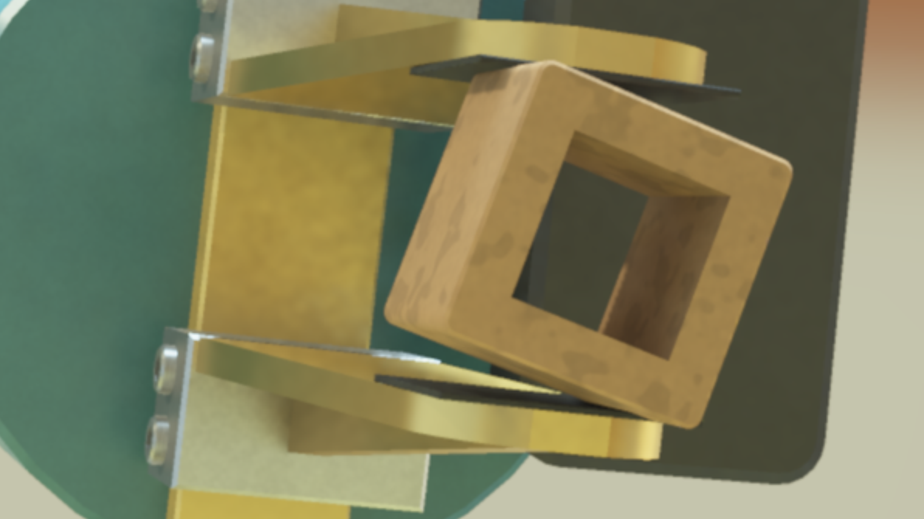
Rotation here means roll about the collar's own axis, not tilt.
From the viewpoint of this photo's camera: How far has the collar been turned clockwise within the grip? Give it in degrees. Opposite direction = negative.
+15

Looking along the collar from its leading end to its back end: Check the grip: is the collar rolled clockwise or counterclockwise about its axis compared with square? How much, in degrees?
clockwise, 15 degrees

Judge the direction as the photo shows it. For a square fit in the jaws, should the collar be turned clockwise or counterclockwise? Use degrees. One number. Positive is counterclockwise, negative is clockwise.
+15

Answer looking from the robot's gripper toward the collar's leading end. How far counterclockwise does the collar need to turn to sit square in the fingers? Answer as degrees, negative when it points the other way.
-15
